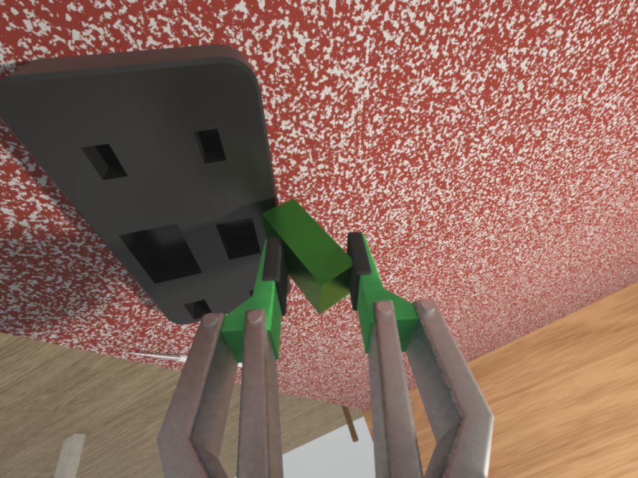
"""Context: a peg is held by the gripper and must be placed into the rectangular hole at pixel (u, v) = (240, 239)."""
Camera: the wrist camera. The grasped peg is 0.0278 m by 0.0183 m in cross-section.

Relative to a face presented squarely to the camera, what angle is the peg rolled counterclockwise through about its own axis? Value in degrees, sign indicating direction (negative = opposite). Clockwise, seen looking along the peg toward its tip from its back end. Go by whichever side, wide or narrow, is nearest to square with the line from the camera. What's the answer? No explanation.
-21
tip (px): (280, 224)
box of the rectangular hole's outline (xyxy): [215, 217, 261, 260]
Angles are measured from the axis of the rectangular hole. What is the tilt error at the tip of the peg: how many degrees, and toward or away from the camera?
6° toward the camera
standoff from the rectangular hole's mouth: 6.7 mm
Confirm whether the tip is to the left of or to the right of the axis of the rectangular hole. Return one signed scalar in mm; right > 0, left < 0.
22.7
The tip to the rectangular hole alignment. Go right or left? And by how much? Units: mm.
left, 22.7 mm
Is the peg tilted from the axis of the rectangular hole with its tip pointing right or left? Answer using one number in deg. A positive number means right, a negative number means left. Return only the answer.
-20
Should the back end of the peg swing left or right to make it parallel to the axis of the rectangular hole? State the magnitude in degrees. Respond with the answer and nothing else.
left, 20°
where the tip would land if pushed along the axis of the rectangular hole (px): (277, 216)
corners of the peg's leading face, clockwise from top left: (261, 213), (293, 198), (295, 233), (268, 248)
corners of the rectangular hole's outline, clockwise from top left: (215, 224), (252, 217), (261, 252), (229, 260)
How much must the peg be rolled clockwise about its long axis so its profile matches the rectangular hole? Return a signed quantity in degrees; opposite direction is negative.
0
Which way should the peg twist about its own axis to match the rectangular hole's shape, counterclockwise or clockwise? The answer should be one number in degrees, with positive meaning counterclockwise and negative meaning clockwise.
0
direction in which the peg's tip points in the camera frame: [-0.59, -0.64, 0.49]
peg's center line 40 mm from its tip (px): (326, 278)
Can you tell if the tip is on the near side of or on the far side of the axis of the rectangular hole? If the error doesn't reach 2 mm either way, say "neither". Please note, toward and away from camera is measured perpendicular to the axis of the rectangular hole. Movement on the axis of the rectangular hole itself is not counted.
near side
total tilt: 20°
